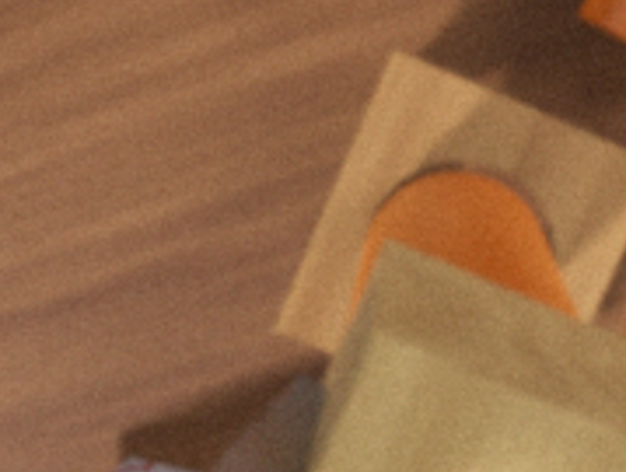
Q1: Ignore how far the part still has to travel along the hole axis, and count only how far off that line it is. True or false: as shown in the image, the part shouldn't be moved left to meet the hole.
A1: True
